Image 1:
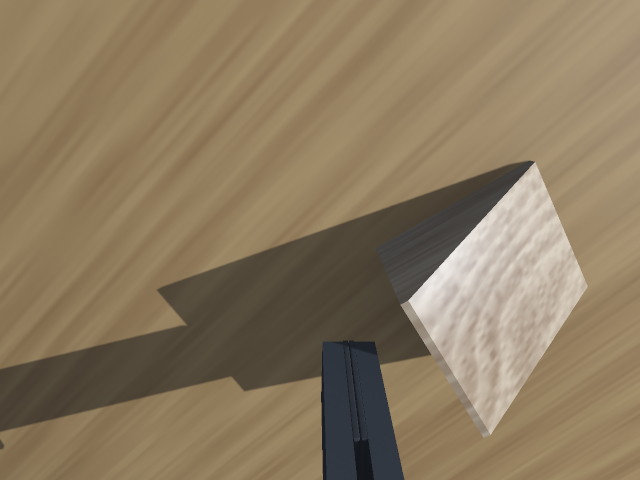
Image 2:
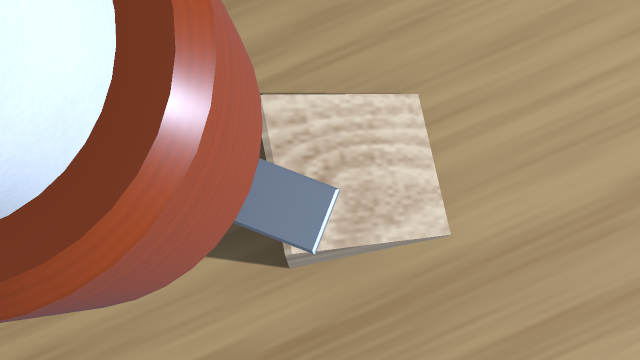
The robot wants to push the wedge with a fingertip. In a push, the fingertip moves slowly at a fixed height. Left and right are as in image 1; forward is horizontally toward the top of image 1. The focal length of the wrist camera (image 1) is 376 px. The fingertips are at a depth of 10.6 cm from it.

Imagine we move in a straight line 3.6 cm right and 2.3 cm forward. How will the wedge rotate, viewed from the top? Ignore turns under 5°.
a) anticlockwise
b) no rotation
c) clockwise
c
